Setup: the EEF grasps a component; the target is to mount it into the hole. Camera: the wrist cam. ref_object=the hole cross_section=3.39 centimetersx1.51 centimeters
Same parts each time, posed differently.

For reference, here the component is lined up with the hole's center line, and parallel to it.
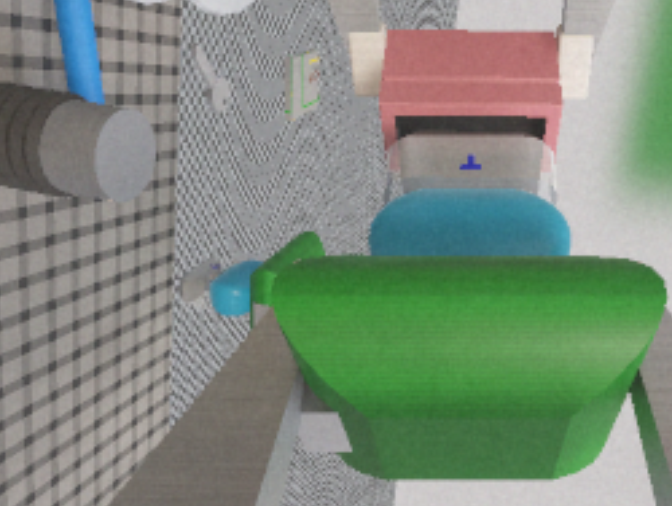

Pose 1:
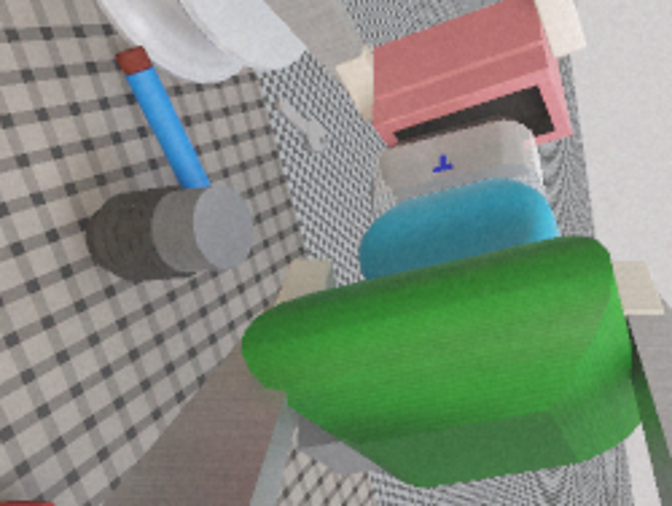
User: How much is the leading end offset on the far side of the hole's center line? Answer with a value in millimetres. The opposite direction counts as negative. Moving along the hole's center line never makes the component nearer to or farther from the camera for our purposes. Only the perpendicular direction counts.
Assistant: 2.0
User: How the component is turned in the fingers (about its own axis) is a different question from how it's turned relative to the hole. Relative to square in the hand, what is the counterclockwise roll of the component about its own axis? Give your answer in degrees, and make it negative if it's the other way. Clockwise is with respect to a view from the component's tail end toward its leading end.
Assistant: 17
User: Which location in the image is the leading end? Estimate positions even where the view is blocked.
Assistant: [453, 141]
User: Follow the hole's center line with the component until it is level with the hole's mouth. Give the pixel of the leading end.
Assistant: [453, 139]
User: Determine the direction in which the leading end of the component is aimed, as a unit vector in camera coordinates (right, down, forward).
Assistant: [-0.08, -0.83, 0.55]

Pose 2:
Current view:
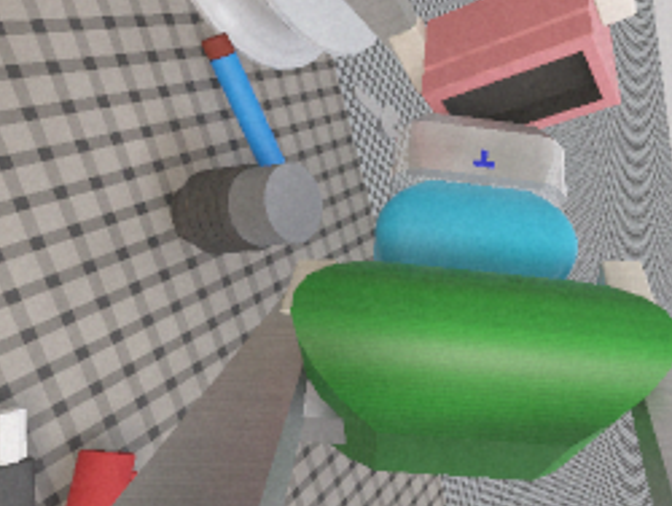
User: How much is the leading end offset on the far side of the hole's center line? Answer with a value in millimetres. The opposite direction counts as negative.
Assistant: 2.0
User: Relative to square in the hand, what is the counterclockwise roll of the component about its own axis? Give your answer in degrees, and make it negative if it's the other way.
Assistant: -7
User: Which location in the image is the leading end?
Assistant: [479, 132]
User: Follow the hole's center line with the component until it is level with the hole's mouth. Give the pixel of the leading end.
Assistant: [480, 107]
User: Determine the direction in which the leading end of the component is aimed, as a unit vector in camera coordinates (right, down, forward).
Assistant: [0.04, -0.88, 0.48]

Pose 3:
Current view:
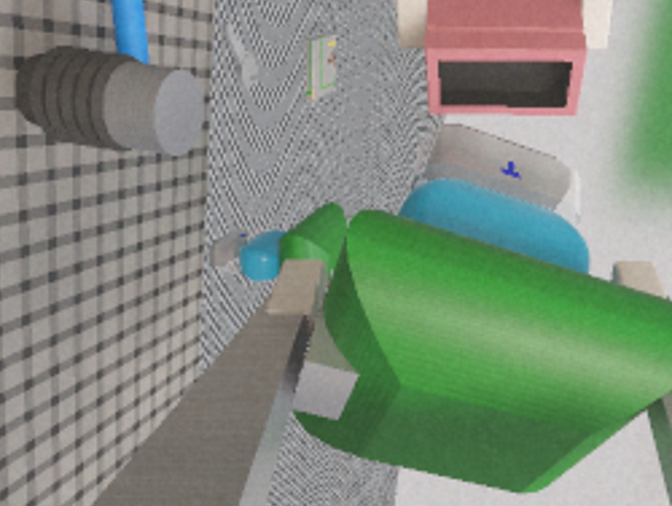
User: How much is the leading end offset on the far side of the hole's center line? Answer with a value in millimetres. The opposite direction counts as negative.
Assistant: -3.1
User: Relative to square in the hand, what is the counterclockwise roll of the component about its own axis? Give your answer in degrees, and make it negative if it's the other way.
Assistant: -19
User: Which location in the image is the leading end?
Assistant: [499, 153]
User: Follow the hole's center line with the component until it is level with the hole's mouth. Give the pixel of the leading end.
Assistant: [497, 75]
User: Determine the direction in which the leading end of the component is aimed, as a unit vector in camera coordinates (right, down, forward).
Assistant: [0.09, -0.77, 0.63]

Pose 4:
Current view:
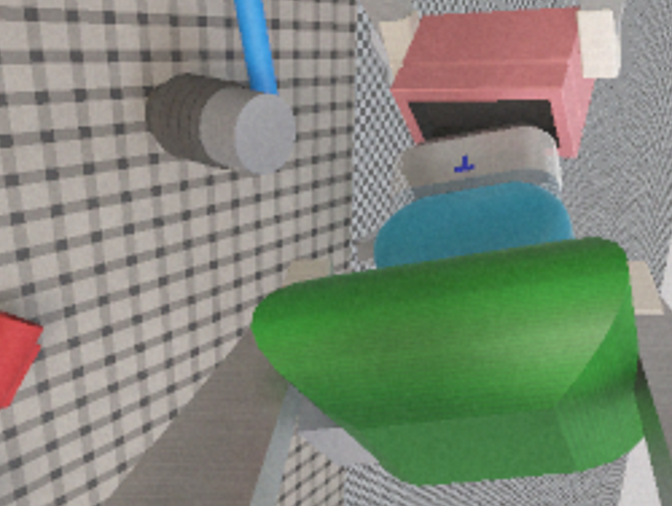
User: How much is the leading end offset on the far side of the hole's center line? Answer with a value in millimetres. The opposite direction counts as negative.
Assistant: 2.2
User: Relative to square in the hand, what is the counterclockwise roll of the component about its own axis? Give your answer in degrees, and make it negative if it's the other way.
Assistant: 15
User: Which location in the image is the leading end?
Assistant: [476, 146]
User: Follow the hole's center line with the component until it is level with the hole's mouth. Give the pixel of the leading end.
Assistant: [481, 130]
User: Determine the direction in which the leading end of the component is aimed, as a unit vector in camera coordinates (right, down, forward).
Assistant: [-0.01, -0.81, 0.59]

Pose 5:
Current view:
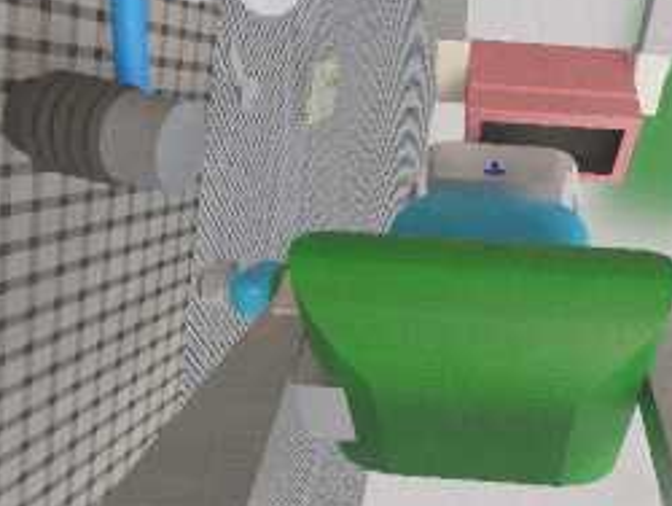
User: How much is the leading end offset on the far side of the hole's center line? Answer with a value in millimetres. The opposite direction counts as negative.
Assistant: -2.6
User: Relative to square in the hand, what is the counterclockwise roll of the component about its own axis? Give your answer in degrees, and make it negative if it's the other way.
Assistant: 0
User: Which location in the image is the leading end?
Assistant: [496, 159]
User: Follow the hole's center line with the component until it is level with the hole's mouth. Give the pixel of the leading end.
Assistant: [496, 143]
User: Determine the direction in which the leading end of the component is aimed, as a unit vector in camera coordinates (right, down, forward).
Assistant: [0.06, -0.74, 0.67]

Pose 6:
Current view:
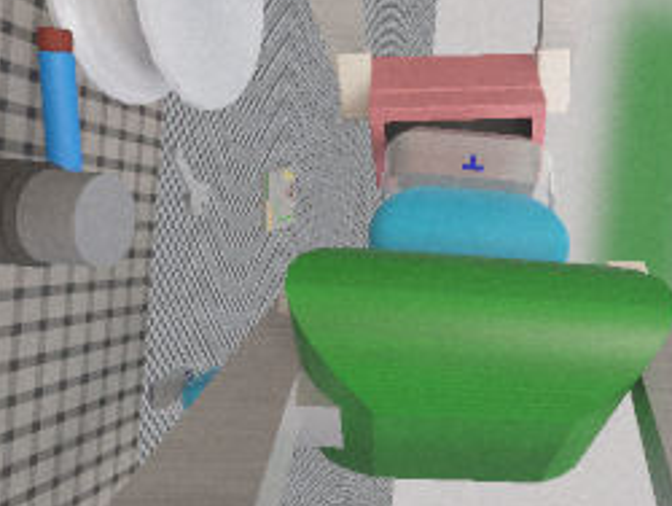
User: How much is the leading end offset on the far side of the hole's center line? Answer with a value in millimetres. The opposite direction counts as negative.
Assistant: -2.1
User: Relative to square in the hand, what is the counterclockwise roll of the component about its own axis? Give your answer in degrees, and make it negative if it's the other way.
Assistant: -6
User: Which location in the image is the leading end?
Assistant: [468, 145]
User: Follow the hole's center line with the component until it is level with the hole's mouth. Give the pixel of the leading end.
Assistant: [467, 139]
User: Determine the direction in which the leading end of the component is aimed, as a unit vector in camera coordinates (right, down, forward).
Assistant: [-0.01, -0.81, 0.59]
